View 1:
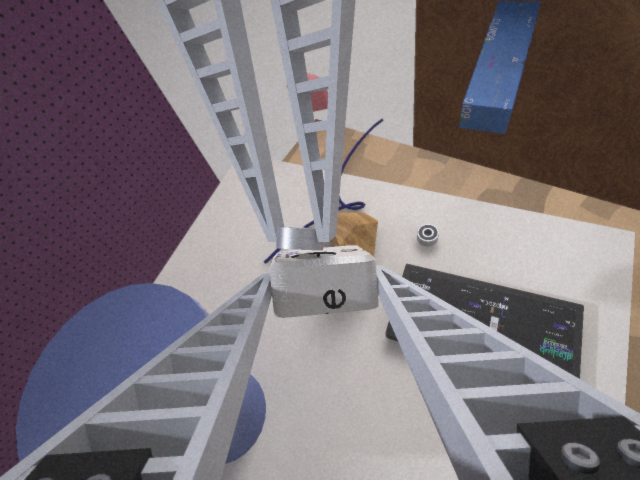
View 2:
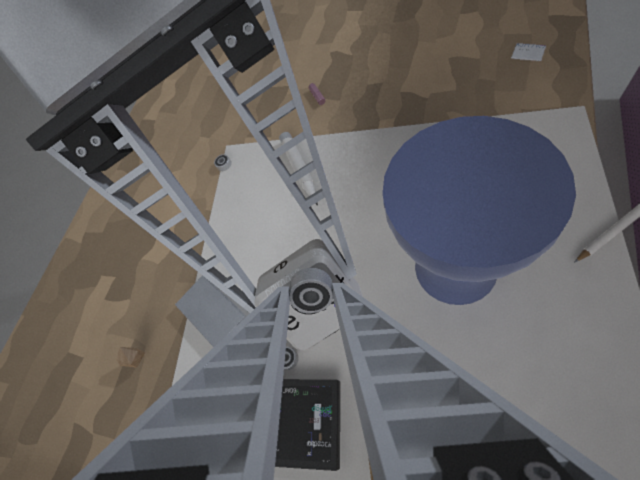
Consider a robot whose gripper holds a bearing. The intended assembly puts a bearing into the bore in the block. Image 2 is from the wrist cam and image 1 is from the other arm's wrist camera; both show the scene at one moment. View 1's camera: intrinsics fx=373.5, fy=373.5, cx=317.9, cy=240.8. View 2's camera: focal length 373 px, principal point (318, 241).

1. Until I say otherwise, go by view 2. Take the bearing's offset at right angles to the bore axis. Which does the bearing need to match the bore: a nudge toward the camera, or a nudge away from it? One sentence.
It needs a nudge away from the camera.
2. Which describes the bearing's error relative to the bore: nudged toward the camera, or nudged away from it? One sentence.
It's nudged toward the camera.
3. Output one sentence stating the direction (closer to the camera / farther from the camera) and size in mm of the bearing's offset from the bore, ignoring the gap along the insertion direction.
The bearing is 9 mm closer to the camera.
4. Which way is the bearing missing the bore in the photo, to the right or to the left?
It's missing it to the right.
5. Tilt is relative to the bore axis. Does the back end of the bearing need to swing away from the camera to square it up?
No
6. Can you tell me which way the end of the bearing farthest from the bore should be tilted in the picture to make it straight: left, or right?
Right
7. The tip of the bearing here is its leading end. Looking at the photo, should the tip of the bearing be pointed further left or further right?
It should be pointed further left.
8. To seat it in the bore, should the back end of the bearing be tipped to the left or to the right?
right
